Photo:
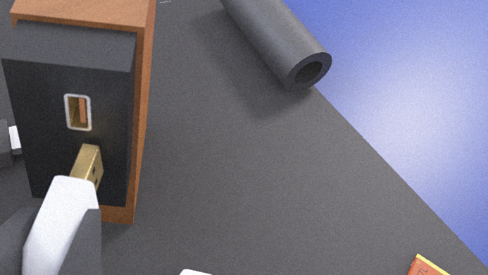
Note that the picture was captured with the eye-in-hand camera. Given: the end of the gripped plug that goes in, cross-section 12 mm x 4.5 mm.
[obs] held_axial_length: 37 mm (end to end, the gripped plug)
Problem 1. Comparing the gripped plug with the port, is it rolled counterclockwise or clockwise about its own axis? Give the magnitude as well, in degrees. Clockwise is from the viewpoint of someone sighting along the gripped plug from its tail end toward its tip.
5.2 deg counterclockwise

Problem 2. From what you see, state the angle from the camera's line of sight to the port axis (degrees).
52.2

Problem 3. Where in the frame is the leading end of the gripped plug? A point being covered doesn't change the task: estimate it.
(93, 157)

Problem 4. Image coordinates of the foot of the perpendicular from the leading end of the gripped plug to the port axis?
(77, 117)

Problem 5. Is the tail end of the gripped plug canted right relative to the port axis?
no

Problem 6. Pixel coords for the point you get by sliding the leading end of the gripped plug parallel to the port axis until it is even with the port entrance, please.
(94, 153)

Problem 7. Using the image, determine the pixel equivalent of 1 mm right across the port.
4.1

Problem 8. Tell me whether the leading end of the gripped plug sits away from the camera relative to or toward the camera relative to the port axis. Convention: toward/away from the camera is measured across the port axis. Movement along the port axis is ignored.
away

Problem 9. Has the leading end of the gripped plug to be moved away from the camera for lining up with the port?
no

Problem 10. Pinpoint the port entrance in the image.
(78, 112)

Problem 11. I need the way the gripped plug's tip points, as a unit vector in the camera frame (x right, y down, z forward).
[0.21, -0.69, 0.69]

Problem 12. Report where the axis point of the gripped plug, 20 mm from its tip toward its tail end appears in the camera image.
(67, 223)
